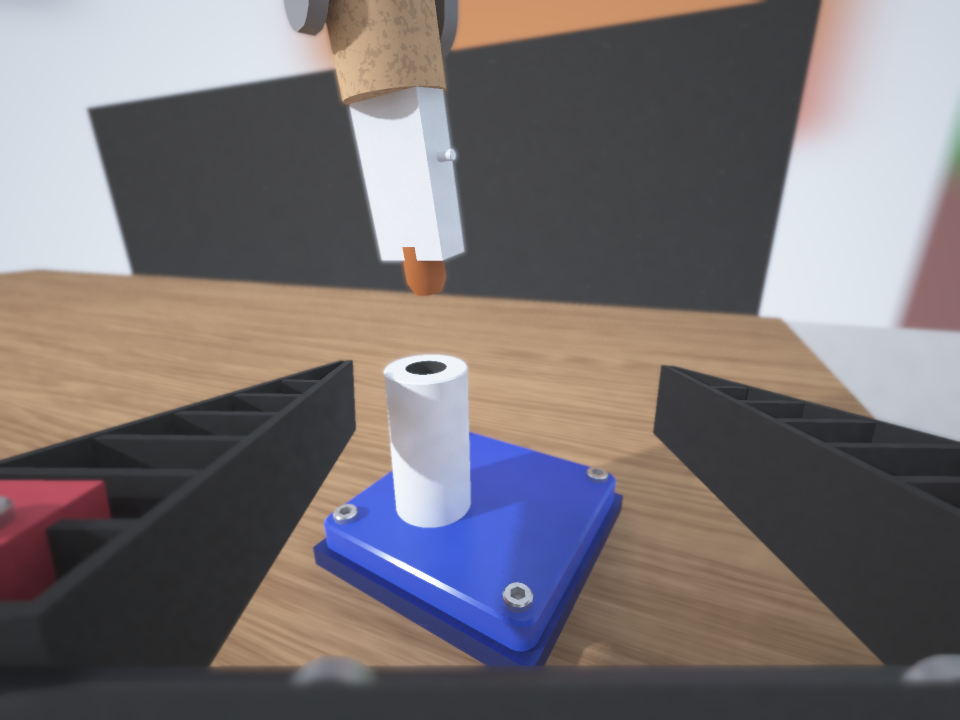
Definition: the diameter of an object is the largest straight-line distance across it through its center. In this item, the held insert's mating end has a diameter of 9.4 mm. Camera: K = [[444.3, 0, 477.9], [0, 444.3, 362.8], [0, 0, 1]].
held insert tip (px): [428, 292]
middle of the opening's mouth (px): [426, 367]
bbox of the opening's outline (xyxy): [405, 360, 446, 374]
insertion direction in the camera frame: [0.01, 0.94, 0.33]
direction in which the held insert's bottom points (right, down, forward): [0.12, 0.91, 0.41]
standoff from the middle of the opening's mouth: 20 mm
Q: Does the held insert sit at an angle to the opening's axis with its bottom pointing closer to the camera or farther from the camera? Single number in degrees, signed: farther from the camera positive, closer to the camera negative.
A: 4
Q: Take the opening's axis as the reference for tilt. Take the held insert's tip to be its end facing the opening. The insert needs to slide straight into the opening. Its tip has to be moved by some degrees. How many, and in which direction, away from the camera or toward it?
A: 4 degrees, toward the camera.
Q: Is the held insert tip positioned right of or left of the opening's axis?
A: right
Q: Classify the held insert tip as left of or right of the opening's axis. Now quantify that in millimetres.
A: 2 mm right
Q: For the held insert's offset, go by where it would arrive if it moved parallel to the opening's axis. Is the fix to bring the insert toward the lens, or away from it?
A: Away from the lens, 1 mm.
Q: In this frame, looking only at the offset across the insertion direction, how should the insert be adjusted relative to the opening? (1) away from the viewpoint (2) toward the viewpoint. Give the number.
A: 1
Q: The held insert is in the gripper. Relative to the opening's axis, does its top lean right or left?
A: left
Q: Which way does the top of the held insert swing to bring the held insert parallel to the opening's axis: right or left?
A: right
